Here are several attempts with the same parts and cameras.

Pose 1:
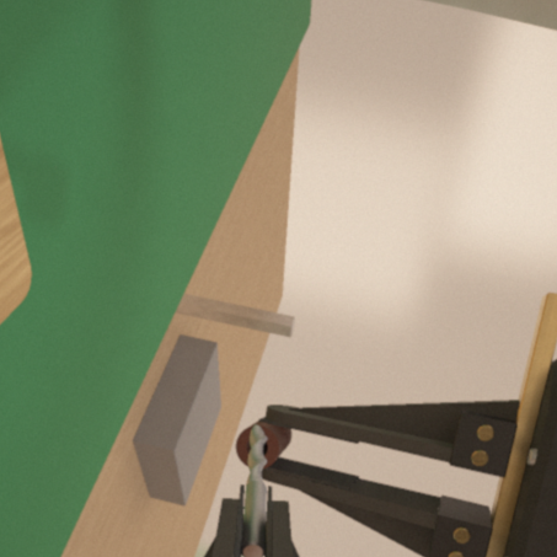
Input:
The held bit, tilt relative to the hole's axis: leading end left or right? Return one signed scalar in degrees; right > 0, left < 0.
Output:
-9
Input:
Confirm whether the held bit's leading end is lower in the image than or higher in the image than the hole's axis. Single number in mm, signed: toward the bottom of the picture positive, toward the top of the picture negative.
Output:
-6
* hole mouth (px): (257, 447)
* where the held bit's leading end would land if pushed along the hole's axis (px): (260, 430)

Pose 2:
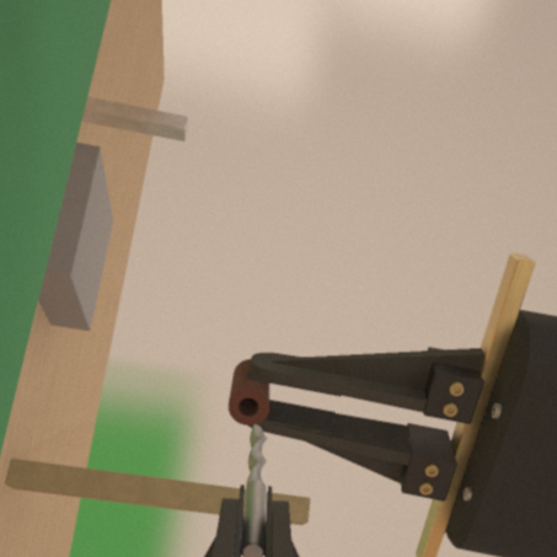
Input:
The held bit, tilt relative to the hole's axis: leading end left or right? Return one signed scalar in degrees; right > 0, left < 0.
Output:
0
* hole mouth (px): (248, 407)
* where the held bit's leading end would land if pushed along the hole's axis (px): (260, 407)

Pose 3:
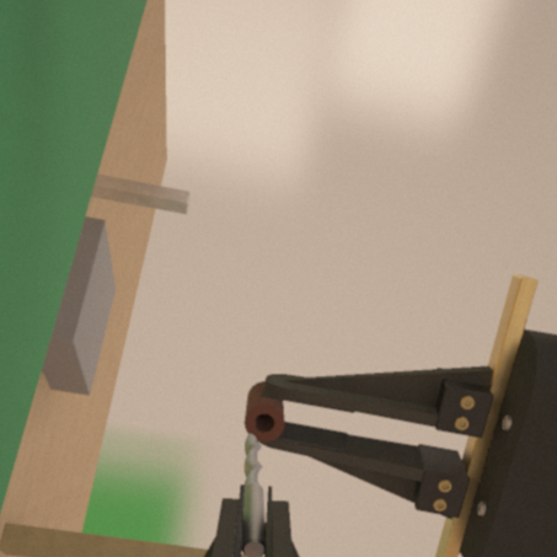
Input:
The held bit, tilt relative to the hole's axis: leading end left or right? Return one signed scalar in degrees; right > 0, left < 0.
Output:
-2
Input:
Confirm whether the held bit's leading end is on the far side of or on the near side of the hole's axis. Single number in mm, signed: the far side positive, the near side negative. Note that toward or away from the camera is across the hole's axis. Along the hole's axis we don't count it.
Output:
-1
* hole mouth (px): (264, 423)
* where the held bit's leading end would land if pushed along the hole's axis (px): (254, 418)

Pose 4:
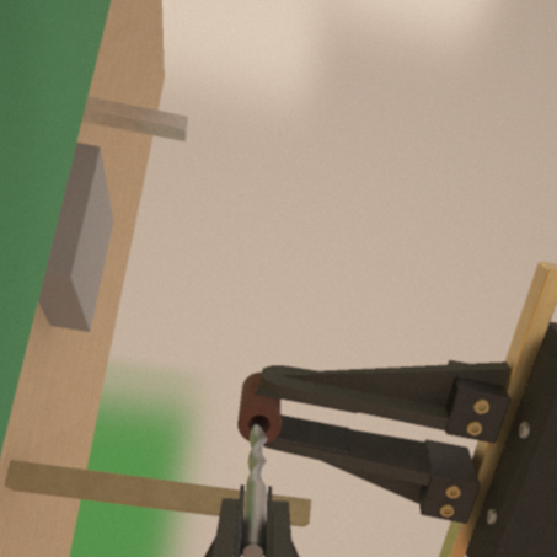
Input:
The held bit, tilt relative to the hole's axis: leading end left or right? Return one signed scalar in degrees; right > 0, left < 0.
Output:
0
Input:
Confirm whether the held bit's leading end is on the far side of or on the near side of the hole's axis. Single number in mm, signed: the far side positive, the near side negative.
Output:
0
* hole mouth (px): (259, 424)
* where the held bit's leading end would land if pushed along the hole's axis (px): (259, 424)
